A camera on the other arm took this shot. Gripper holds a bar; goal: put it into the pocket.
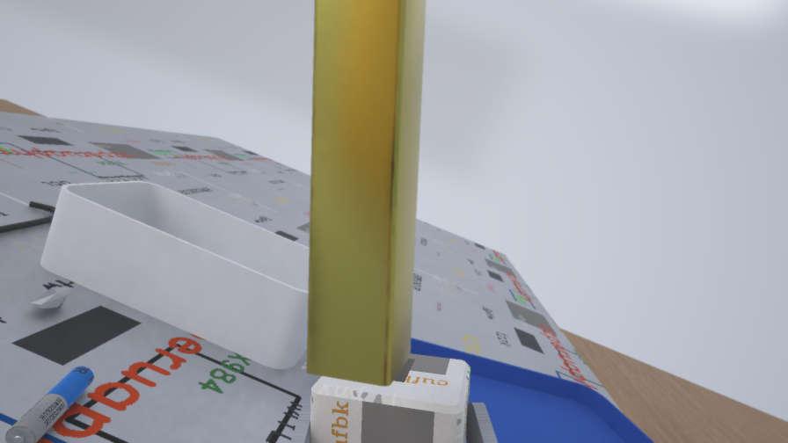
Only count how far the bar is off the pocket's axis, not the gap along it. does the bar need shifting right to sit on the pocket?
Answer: yes
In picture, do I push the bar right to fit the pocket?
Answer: Yes
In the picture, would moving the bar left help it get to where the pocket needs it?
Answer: No
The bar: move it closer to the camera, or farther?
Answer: Farther
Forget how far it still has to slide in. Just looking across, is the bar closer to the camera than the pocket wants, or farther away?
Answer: closer
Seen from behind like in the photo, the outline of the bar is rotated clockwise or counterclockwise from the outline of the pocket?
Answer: clockwise
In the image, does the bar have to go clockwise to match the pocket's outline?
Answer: No.
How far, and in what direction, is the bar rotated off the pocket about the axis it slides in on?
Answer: 3 degrees clockwise
